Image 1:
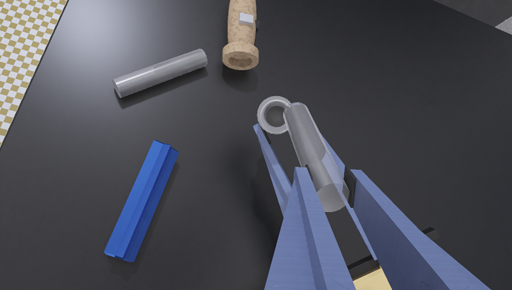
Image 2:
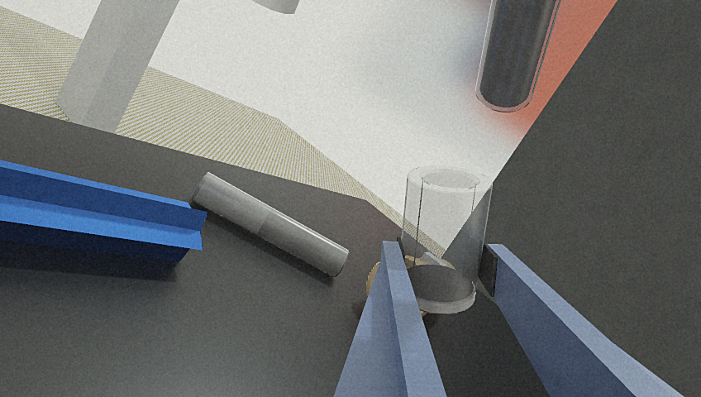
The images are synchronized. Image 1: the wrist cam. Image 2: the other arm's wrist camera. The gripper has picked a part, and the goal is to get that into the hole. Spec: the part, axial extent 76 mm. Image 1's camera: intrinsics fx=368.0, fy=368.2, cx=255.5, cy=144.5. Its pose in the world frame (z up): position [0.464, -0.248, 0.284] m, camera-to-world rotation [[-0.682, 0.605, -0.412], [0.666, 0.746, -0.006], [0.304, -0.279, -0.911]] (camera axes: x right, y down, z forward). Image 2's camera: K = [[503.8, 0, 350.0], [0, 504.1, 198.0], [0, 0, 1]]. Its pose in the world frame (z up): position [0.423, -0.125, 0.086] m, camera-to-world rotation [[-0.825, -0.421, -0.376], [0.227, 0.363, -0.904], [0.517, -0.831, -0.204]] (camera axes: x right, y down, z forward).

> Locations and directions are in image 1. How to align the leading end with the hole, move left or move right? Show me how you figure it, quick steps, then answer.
Leading end at (295, 113), hole at (276, 115)
Gap along the axis ≈ 25.5 mm
Pushed straight in, it lands at (294, 114)
Its miss has a component of 17.9 px right
Scale that way ≈ 1.55 px/mm
Offset = 17.9 / 1.55 = 11.5 mm
Answer: left
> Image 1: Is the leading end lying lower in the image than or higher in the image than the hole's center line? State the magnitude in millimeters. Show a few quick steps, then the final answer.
Leading end at (295, 113), hole at (276, 115)
Gap along the axis ≈ 25.5 mm
Pushed straight in, it lands at (294, 114)
Its miss has a component of 0.6 px toward the top of the picture
Scale that way ≈ 1.55 px/mm
Offset = 0.6 / 1.55 = 0.4 mm
Answer: higher, 0.4 mm
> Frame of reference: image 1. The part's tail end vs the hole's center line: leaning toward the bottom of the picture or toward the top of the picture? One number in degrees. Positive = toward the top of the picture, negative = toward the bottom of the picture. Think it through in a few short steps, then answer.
Leading end at (295, 113)
50 mm back along its center line: (316, 161)
If it were straight, that would be at (299, 109)
The difference has a component of 52.5 px toward the bottom of the picture
At about 2.21 px/mm, that's 52.5 / 2.21 = 23.8 mm
Its tail end leans asin(23.8 / 50) = 28° that way, so its leading end points toward the top of the picture
Answer: -28
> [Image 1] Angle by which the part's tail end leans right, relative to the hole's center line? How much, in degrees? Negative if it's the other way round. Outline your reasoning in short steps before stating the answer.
Leading end at (295, 113)
50 mm back along its center line: (316, 161)
If it were straight, that would be at (299, 109)
The difference has a component of 18.0 px right
At about 2.22 px/mm, that's 18.0 / 2.22 = 8.1 mm
Its tail end leans asin(8.1 / 50) = 9° that way, so its leading end points left
Answer: +9
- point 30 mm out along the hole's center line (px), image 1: (275, 113)
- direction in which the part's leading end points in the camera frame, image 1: [-0.10, -0.52, 0.85]
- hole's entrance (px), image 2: (449, 177)
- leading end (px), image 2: (502, 95)
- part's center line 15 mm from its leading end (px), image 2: (514, 47)
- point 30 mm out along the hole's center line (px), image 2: (462, 74)
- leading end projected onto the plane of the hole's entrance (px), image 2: (488, 185)
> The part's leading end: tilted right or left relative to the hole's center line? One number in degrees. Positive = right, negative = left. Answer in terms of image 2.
-2
